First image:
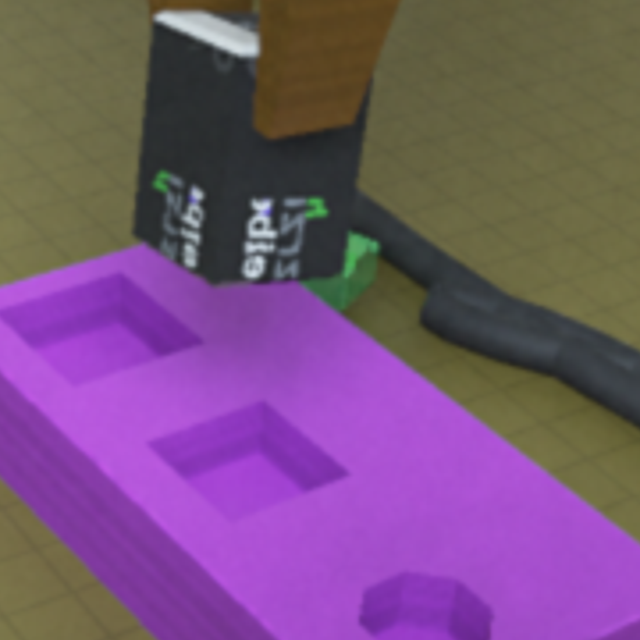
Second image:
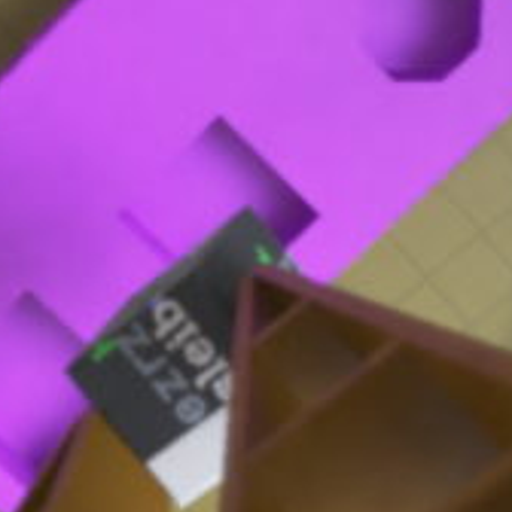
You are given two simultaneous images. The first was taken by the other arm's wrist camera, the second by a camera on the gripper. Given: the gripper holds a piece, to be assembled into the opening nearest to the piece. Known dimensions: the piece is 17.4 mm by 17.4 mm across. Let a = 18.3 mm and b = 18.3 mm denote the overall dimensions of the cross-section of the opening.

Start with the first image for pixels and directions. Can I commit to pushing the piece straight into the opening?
Not yet. Tilt the piece's back end 2.4° to the left and 13.6° nearer to the camera, pivoting on its leading end. Roll it 4.0° anticlockwise, as seen from its back end. Shift the piece 3 mm to the right and 1 mm further from the camera. Then slide it straight in.
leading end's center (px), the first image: (236, 260)
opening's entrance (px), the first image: (247, 458)
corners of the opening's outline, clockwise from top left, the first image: (144, 443), (263, 400), (352, 474), (230, 522)
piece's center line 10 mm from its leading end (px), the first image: (246, 173)
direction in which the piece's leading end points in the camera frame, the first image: [-0.12, 0.89, 0.44]
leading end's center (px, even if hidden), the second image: (239, 311)
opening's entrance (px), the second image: (218, 216)
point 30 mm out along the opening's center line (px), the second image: (229, 289)
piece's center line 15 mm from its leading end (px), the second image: (210, 356)
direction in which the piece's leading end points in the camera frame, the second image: [0.21, -0.32, 0.92]
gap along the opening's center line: 28 mm
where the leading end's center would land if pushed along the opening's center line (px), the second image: (228, 240)
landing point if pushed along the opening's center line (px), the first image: (221, 460)
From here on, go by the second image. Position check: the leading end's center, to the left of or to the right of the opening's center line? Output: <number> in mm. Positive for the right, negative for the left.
1
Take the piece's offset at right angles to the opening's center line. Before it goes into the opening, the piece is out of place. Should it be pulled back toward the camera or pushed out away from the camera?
Pulled back
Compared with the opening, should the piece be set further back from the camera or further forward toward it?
Further forward
